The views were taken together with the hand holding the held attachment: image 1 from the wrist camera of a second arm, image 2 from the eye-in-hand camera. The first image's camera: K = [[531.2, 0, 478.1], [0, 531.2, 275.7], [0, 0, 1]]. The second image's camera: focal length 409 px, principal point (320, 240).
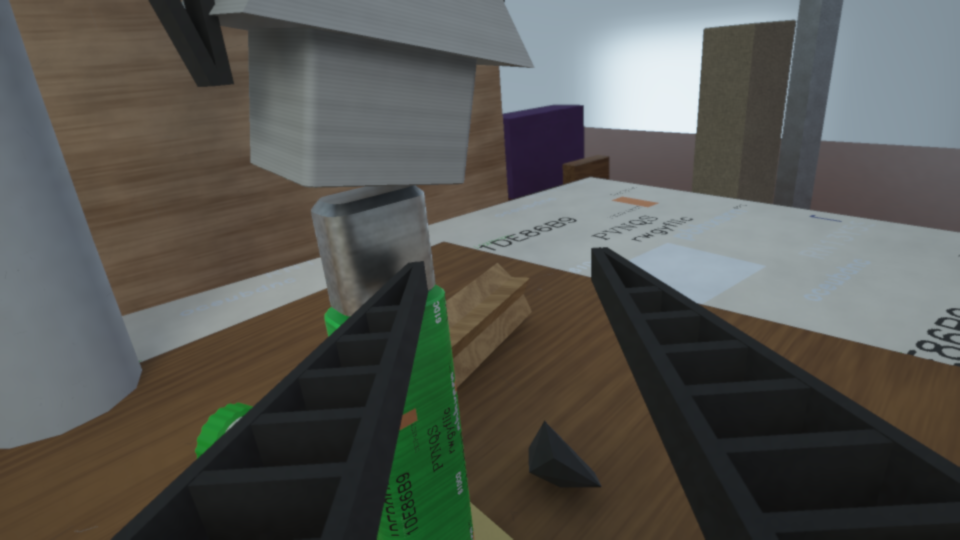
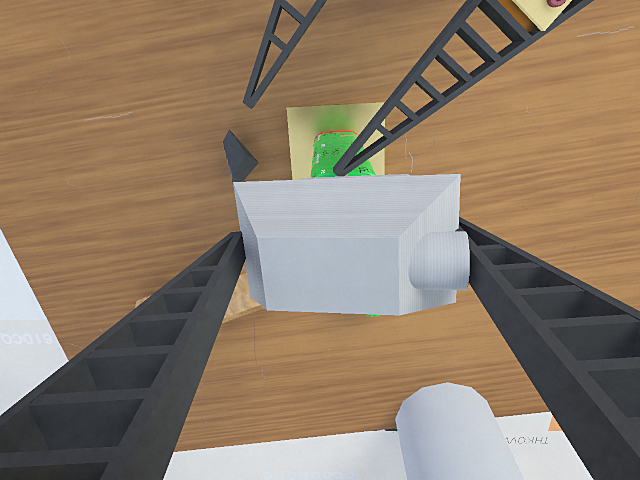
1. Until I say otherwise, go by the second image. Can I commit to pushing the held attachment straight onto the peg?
Not yet. Swing the held attachment's rear end 11° right and 6° away from the camera, pivoting on its leading end. Shift the held attachment 0.2 cm left and 0.2 cm away from the camera. Then guide it straight on.
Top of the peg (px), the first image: (367, 191)
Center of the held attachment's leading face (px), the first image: (360, 173)
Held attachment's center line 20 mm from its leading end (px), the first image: (365, 69)
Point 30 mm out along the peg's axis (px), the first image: (341, 37)
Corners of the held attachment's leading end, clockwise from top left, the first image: (247, 162), (397, 163), (467, 184), (306, 188)
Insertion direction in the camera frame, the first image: [0.08, 0.92, 0.38]
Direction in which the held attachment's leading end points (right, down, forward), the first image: [-0.12, 0.94, 0.32]
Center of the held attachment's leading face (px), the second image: (355, 215)
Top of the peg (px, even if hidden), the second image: (348, 218)
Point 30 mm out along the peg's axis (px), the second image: (354, 259)
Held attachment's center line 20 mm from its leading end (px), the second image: (346, 236)
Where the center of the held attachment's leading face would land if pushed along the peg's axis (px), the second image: (354, 210)
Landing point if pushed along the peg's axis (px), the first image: (364, 195)

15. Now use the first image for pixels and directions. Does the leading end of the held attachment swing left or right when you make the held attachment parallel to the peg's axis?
Right
